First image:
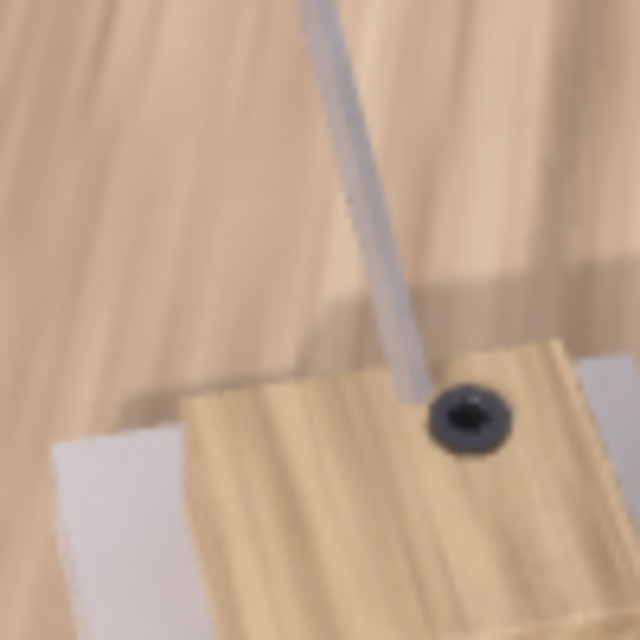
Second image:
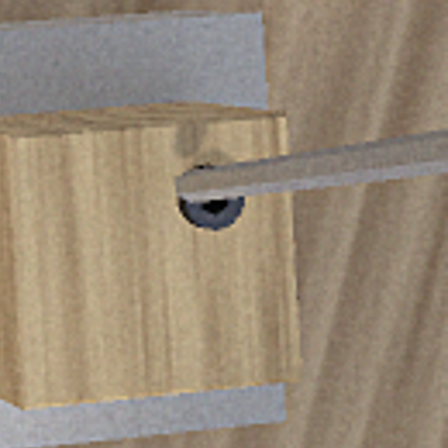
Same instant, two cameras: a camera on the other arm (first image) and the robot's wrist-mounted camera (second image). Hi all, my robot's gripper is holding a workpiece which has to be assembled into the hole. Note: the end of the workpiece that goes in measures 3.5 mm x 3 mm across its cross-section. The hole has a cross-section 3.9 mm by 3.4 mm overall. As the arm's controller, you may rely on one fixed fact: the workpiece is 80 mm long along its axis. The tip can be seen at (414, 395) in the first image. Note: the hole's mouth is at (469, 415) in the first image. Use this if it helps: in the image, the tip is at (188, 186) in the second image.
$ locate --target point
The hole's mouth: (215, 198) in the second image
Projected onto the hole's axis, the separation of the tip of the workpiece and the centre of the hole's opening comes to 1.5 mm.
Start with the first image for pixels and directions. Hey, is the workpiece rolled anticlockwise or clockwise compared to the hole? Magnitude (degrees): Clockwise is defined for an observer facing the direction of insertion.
Hard to tell from this view: somewhere between 27° clockwise and 1° anticlockwise. I'd look again from closer, or from another side.
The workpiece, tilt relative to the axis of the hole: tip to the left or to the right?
right
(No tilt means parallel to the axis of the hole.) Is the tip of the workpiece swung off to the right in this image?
Yes.
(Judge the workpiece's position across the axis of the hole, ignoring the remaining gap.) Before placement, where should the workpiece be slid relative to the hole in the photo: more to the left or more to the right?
It should be slid more to the right.
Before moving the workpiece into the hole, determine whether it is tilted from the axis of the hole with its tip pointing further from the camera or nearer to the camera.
nearer
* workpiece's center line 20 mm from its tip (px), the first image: (366, 202)
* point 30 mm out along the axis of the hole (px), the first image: (486, 158)
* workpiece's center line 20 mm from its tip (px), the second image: (297, 171)
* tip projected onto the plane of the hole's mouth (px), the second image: (178, 184)
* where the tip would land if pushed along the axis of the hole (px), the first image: (414, 407)
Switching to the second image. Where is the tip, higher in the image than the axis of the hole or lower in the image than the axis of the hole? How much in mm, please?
0.7 mm higher
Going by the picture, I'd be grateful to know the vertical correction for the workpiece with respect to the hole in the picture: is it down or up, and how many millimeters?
Down, 0.7 mm
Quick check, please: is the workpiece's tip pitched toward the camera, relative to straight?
No
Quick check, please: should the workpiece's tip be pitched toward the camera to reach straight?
Yes
